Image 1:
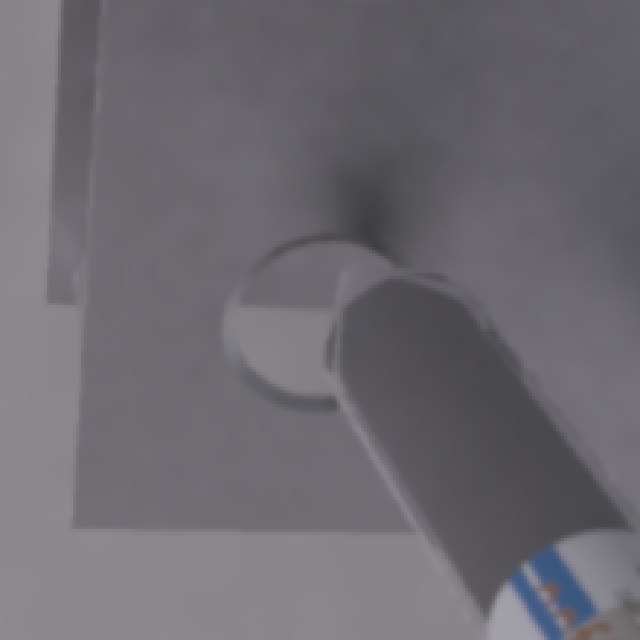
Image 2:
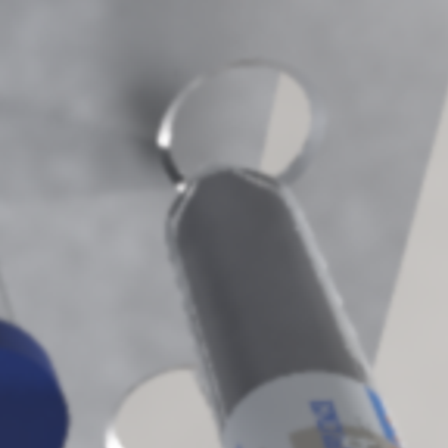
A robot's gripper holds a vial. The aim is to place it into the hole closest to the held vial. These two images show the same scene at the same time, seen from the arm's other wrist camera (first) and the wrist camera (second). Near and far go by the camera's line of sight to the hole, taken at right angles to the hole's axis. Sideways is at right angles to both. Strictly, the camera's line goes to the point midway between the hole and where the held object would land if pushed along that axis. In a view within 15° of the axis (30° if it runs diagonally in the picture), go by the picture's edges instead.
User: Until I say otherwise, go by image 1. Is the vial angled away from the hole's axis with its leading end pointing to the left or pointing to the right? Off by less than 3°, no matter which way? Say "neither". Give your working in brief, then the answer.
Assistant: Leading end at (359, 278)
50 mm back along its center line: (550, 563)
If it were straight, that would be at (471, 565)
The difference has a component of 76.0 px to the right
At about 12.76 px/mm, that's 76.0 / 12.76 = 6.0 mm
Its rear end leans asin(6.0 / 50) = 7° that way, so its leading end points to the left
=> left
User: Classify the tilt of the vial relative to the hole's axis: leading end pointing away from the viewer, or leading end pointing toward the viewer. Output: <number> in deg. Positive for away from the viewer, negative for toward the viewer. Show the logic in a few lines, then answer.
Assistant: If it were straight, the vial would be seen about 30° from end-on
It's seen about 33° from end-on
Its rear end leans 33 - 30 = 3° away from the viewer, so its leading end points toward the viewer
=> -3
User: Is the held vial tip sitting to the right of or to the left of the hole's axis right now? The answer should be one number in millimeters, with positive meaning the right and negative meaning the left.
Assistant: 4.7
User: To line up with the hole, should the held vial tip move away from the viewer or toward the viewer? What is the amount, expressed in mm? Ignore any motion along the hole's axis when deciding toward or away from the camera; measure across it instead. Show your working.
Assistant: Image 1: leading end at (359, 278), hole at (325, 324)
Image 2: leading end at (213, 173), hole at (242, 133)
Let g be the gap along the axis, d the offset away from image 1's camera, and s the offset to the right in image 1
s ≈ 4.7 mm
In image 1 it looks -3.3 mm out along the axis: 0.51 g + 0.86 d - 0.02 s = -3.3
In image 2 it looks 2.3 mm out along the axis: 0.53 g - 0.82 d - 0.23 s = 2.3
Solving: g = 0.3 mm, d = -3.9 mm
=> away, 3.9 mm
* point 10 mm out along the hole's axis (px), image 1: (342, 373)
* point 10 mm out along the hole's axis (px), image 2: (267, 170)
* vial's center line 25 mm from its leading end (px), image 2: (248, 273)
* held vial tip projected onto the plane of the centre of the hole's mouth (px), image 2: (212, 172)
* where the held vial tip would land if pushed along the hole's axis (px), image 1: (358, 277)
